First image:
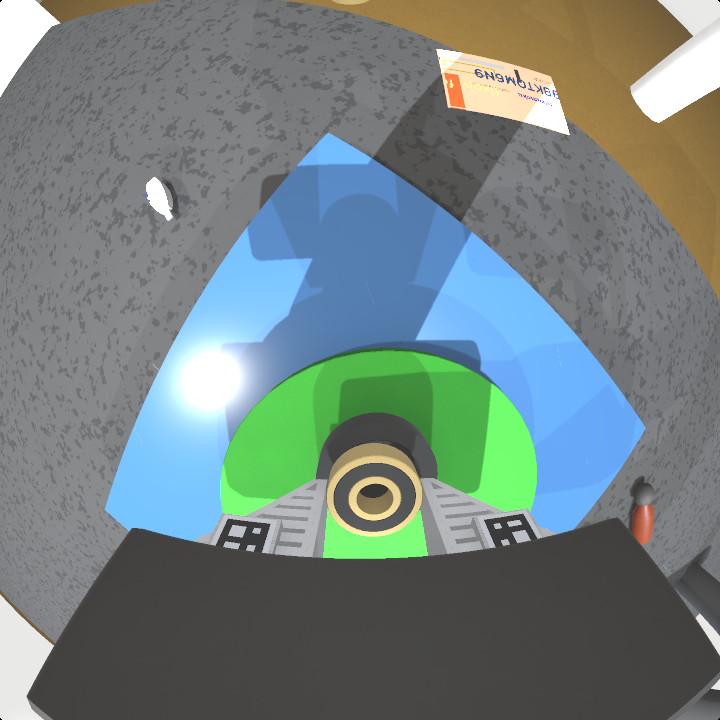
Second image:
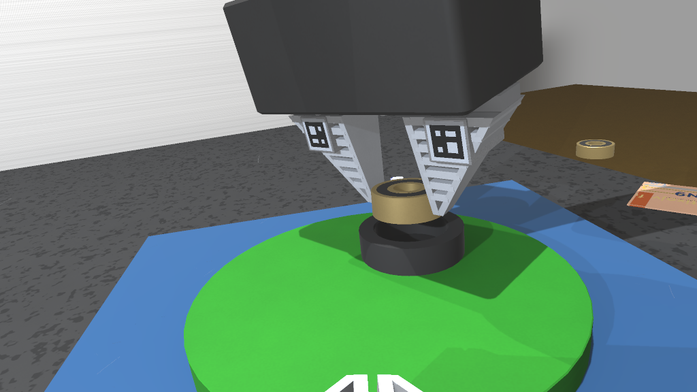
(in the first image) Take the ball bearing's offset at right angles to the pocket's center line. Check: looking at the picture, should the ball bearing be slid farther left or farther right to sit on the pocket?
Farther right
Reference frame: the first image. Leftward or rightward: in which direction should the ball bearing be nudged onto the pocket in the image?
Rightward
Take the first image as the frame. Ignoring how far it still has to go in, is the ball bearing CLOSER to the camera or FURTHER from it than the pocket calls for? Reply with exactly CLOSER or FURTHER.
CLOSER
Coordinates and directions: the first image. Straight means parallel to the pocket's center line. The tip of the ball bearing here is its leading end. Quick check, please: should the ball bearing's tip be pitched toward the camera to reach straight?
Yes
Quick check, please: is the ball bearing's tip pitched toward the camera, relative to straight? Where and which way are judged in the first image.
No
